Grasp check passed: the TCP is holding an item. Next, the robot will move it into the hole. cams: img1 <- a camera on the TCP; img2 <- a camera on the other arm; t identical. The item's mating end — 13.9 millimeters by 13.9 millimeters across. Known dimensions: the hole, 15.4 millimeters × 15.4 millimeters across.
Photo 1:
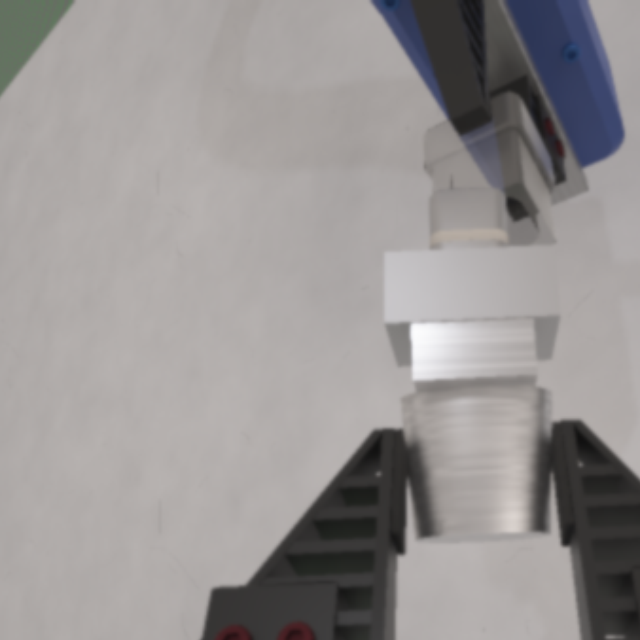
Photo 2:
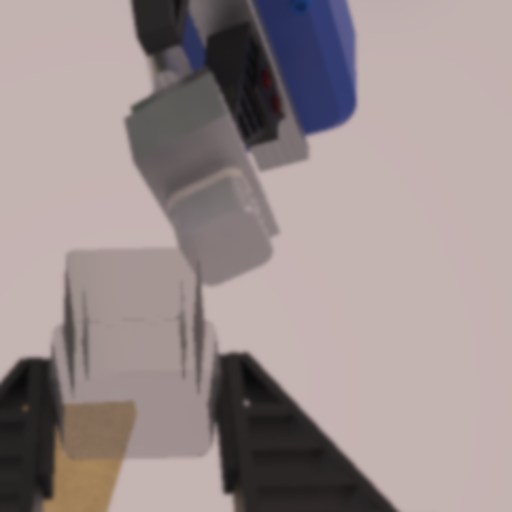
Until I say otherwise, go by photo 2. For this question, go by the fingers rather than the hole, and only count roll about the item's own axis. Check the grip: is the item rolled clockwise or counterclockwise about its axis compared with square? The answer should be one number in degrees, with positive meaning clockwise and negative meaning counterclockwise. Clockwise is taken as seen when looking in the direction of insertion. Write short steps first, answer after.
Across its leading end, its midline runs from (191, 266) to (264, 233)
Square in the fingers, that would run from (191, 266) to (264, 233)
So it's rolled about 0°
So: 0
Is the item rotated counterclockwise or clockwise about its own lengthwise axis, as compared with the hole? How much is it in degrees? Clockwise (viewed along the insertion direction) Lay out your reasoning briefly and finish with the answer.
Across its leading end, its midline runs from (191, 266) to (264, 233)
Matched to the hole, that would run from (188, 254) to (265, 246)
So it's rolled about 25° clockwise
So: clockwise, 25 deg
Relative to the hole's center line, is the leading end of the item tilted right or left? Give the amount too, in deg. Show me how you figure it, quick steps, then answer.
Leading end at (227, 250)
50 mm back along its center line: (177, 92)
If it were straight, that would be at (205, 73)
The difference has a component of 29.0 px left
At about 4.87 px/mm, that's 29.0 / 4.87 = 6.0 mm
Its back end leans asin(6.0 / 50) = 7° that way, so its leading end points right
So: right, 7 deg
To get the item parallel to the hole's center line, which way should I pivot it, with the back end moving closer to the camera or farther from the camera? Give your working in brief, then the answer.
Leading end at (227, 250)
50 mm back along its center line: (177, 92)
If it were straight, that would be at (205, 73)
The difference has a component of 14.9 px farther from the camera
At about 4.33 px/mm, that's 14.9 / 4.33 = 3.4 mm
Its back end leans asin(3.4 / 50) = 4° that way, so its leading end points closer to the camera
So: closer
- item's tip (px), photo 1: (467, 211)
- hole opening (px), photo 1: (496, 232)
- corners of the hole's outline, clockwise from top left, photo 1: (447, 222), (515, 193), (543, 241), (480, 265)
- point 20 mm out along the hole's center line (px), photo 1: (504, 308)
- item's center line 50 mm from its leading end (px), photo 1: (479, 467)
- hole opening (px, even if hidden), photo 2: (133, 293)
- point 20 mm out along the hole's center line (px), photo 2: (131, 207)
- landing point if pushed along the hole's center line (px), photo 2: (231, 287)
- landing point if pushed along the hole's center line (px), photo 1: (465, 178)
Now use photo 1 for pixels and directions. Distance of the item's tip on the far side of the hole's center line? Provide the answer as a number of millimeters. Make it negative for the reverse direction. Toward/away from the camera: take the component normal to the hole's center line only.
-15.0
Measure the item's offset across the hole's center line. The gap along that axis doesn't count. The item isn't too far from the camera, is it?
No, it isn't.
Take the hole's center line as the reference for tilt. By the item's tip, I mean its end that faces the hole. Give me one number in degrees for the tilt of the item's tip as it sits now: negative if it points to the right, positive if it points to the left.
-2°
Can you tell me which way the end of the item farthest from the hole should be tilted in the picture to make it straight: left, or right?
Right
